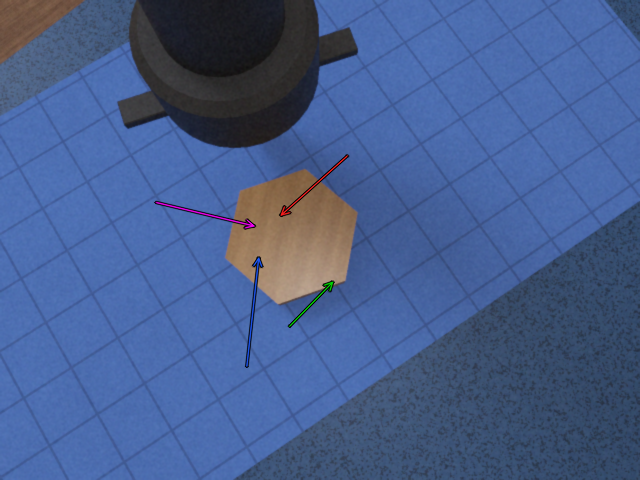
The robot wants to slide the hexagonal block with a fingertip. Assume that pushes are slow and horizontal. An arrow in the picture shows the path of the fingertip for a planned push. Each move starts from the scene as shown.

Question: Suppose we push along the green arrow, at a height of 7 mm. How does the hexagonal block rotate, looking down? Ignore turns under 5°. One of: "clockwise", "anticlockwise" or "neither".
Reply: anticlockwise

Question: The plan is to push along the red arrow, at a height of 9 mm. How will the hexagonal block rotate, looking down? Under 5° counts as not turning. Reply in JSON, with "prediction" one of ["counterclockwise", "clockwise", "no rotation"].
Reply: {"prediction": "counterclockwise"}

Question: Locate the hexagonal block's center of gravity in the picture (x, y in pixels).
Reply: (292, 237)
